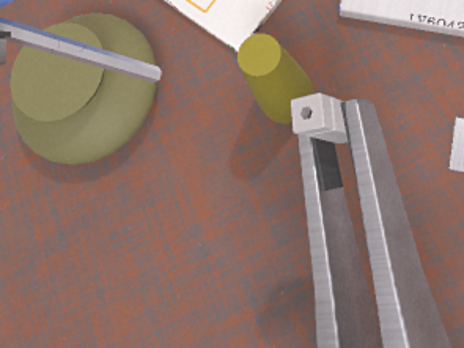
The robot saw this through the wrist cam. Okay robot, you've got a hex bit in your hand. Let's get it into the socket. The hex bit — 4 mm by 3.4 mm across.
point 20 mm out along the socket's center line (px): [269, 102]
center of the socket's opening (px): [306, 112]

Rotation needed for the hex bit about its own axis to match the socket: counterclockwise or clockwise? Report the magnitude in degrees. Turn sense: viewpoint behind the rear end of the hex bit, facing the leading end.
Can't tell exactly from this view: probably between 36° clockwise and 1° clockwise. A closer look or another angle would help.
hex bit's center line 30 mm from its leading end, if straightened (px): [47, 44]
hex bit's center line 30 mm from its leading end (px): [46, 41]
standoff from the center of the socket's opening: 6.00 cm

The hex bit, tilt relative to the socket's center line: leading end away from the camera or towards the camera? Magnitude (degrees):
towards, 1°
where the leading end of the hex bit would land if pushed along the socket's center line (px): [294, 113]

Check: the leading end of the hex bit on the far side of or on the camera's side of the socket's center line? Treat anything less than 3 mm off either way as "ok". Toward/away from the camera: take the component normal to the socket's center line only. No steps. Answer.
far side

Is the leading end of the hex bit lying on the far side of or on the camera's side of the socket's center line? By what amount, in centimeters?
far side, 0.42 cm
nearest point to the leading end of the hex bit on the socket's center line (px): [169, 73]

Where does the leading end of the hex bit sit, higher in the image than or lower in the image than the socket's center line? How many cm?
lower, 0.13 cm

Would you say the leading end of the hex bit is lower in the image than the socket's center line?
yes
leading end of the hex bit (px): [156, 75]
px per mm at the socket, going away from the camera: 2.7
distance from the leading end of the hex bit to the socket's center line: 0.44 cm
